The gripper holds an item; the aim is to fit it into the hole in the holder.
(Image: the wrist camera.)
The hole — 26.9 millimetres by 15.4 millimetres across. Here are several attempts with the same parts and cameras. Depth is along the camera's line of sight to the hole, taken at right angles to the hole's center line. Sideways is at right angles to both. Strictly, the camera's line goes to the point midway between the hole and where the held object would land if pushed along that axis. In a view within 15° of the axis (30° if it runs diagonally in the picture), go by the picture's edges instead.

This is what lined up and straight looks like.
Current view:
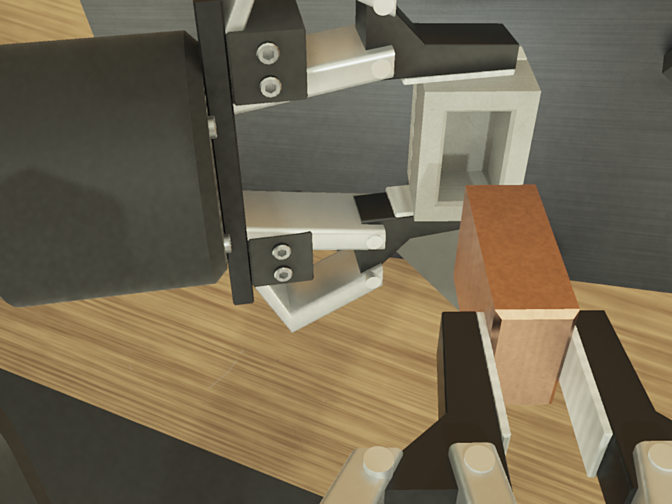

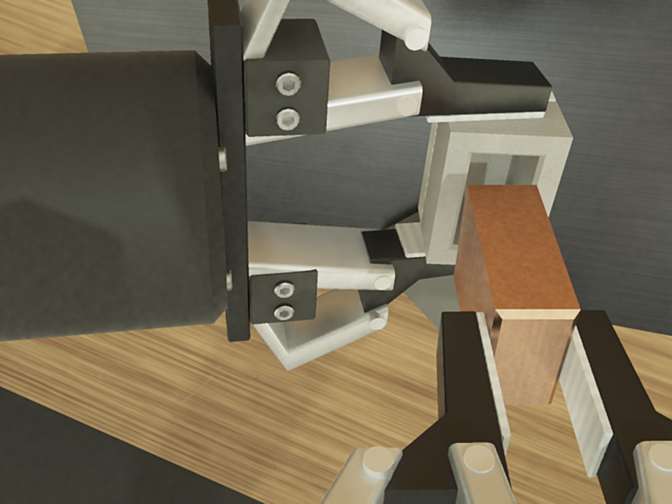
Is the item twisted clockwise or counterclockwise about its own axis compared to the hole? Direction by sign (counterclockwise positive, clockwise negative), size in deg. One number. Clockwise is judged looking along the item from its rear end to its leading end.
3
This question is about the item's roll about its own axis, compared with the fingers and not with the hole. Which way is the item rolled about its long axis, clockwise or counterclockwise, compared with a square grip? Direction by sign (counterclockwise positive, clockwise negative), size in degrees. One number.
0
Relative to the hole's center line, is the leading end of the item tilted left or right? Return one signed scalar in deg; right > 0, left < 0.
0
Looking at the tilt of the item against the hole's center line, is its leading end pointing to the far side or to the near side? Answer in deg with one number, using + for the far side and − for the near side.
0

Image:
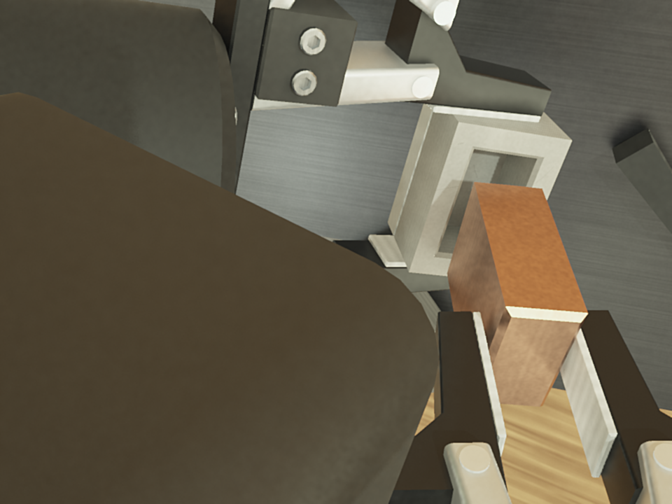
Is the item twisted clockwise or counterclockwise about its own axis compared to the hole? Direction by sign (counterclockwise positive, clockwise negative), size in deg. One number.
7
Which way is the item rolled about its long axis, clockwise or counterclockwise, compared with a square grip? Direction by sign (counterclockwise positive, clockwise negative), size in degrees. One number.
-7
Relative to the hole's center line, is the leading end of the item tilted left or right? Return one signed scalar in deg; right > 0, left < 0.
11
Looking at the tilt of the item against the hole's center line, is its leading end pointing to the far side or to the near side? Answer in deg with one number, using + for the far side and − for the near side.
-2

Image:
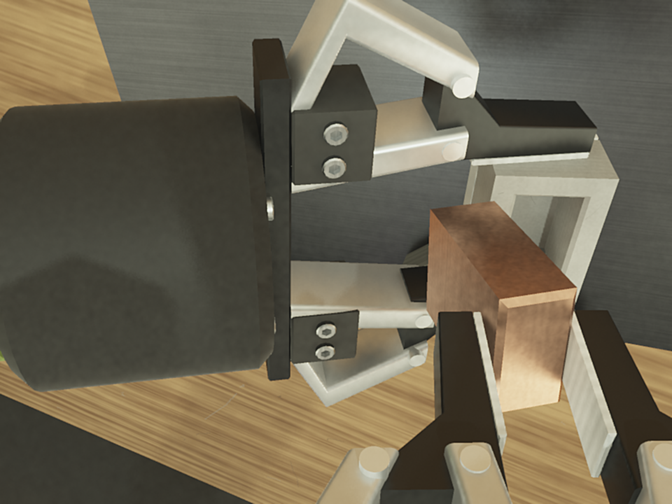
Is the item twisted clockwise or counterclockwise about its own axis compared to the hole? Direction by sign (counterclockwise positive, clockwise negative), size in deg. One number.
3
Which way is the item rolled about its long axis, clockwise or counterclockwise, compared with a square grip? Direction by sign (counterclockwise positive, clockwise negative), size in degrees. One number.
1
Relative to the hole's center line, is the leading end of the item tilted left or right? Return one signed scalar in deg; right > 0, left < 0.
-15
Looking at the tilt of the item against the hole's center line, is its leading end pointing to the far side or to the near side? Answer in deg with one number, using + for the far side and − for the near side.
7

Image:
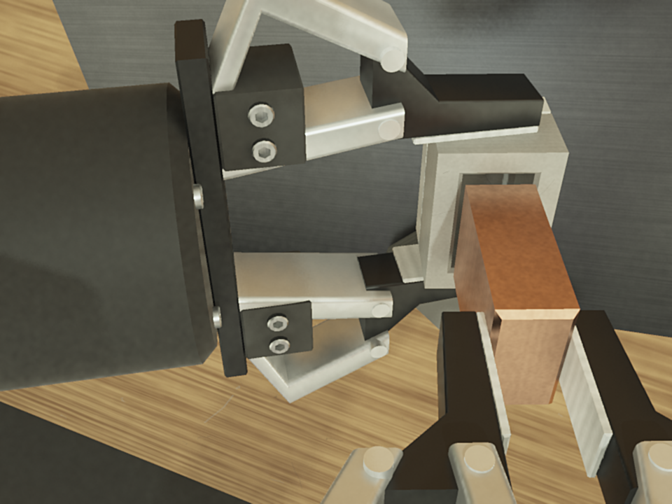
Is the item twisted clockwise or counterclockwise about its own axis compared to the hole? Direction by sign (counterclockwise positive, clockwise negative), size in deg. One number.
0
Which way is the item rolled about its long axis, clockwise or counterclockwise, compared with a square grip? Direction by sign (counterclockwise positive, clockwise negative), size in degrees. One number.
0
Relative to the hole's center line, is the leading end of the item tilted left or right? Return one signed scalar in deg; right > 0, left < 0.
0
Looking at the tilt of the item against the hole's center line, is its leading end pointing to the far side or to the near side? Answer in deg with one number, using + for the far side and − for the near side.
0

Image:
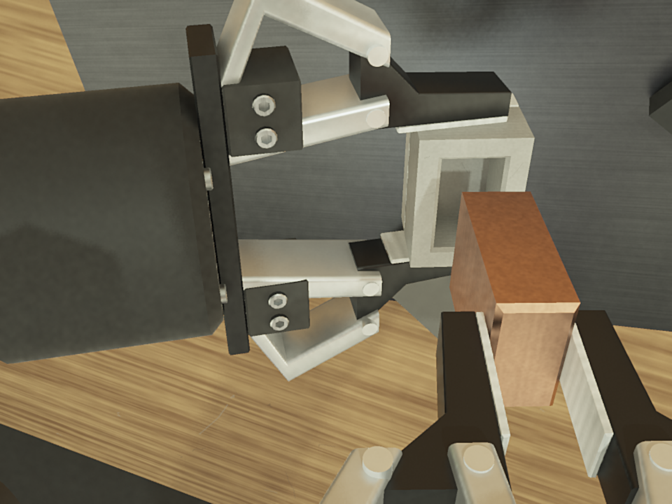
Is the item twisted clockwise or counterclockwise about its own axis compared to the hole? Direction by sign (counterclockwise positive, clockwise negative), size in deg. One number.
-1
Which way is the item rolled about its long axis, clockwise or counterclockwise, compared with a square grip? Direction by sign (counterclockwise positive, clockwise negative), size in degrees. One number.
-1
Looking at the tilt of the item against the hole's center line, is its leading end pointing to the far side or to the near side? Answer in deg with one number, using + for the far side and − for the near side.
2

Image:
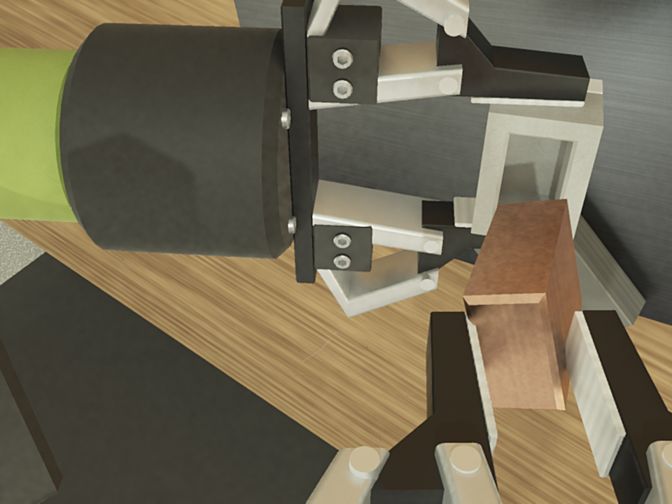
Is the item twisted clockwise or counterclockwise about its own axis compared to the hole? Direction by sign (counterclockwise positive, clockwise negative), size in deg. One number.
19
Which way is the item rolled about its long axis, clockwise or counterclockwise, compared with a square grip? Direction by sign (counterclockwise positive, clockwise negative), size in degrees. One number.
16
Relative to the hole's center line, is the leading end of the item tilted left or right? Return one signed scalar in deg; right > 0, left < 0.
5
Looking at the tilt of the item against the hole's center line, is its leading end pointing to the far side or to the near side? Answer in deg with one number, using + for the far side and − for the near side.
9

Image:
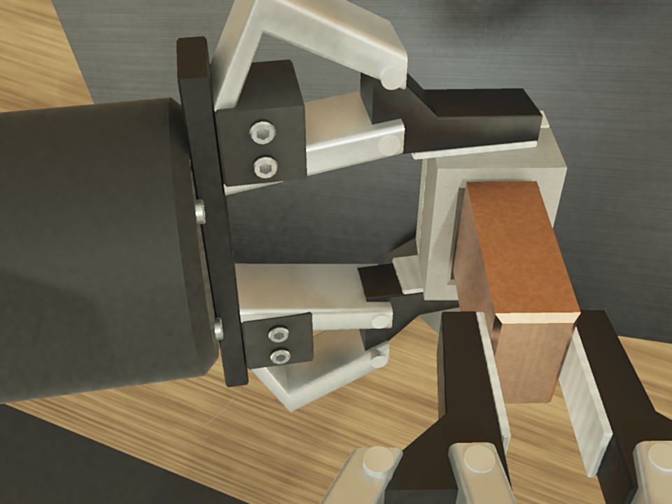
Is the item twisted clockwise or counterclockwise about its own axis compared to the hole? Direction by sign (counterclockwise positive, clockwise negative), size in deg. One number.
0
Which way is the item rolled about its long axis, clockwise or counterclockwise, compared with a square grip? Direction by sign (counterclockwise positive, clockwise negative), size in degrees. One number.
0
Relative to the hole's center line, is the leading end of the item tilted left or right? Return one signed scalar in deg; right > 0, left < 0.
1
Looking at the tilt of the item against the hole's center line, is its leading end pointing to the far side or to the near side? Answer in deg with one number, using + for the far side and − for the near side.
-2
